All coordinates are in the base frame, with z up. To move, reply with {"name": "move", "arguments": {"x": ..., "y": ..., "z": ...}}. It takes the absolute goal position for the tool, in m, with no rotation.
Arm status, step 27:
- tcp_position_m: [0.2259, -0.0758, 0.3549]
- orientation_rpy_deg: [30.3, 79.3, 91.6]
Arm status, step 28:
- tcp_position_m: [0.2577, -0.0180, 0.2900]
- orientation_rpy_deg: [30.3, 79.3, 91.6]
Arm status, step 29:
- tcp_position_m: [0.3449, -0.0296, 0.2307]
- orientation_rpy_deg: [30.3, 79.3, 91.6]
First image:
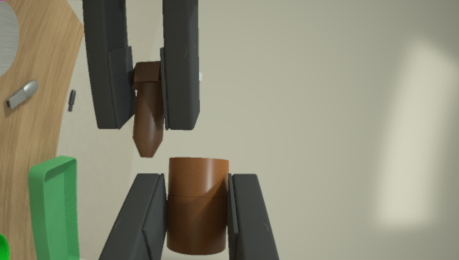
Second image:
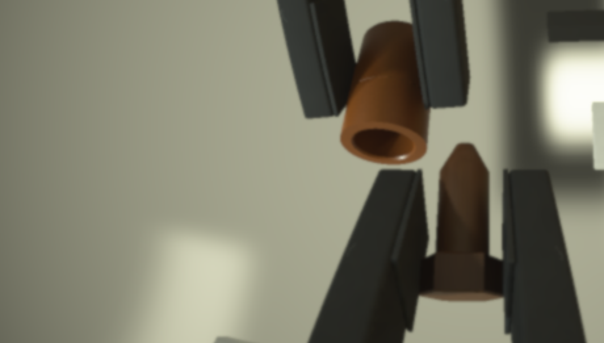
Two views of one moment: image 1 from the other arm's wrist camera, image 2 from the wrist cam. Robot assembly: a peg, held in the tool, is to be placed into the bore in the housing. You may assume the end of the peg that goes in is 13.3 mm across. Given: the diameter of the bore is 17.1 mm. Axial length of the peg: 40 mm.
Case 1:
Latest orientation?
[30.3, 79.3, 91.6]
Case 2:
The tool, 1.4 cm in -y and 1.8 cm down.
{"name": "move", "arguments": {"x": 0.3449, "y": -0.0436, "z": 0.2127}}
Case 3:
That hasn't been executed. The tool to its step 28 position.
{"name": "move", "arguments": {"x": 0.2577, "y": -0.0180, "z": 0.2900}}
